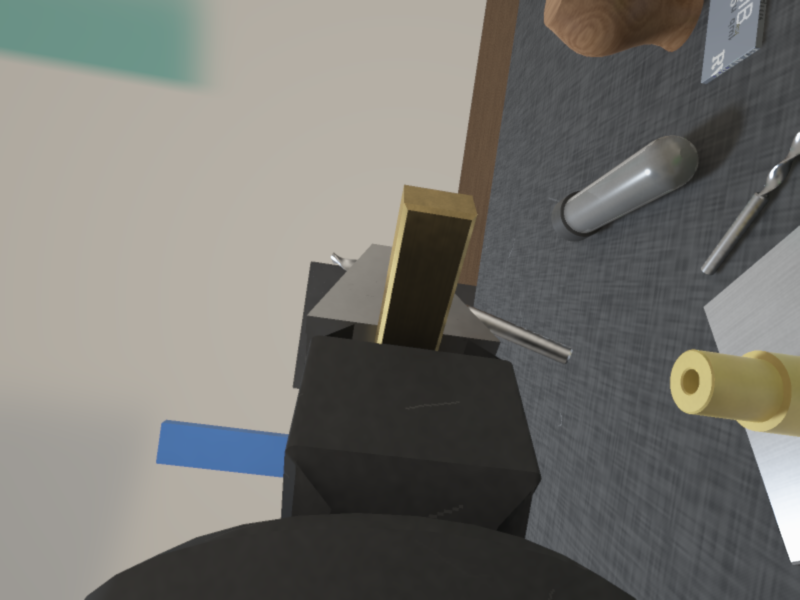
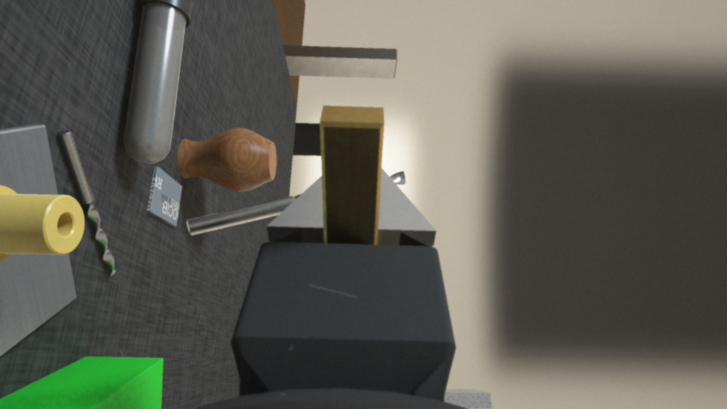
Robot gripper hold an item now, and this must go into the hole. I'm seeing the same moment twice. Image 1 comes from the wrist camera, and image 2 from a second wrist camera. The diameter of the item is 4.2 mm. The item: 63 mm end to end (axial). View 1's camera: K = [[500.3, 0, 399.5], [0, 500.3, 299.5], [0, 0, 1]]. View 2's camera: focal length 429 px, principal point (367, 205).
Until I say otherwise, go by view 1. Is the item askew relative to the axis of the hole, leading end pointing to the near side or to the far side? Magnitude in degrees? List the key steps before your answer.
If it were straight, the item would be seen about 65° from end-on
It's seen about 86° from end-on
Its back end leans 86 - 65 = 21° to the far side, so its leading end points to the near side
Final answer: Near side, 21°
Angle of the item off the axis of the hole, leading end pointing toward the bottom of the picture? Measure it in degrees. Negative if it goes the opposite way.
+16
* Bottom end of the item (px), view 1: (569, 356)
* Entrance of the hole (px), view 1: (689, 381)
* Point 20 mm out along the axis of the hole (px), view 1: (607, 369)
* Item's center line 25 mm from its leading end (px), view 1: (467, 314)
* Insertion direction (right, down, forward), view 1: [0.99, 0.14, 0.09]
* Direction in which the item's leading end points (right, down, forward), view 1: [0.89, 0.38, -0.26]
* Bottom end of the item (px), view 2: (187, 228)
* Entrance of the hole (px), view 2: (66, 224)
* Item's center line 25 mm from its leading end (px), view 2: (283, 205)
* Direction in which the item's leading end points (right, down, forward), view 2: [-0.90, 0.23, -0.36]
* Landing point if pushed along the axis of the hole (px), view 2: (71, 225)
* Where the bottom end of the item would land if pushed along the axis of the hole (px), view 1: (689, 373)
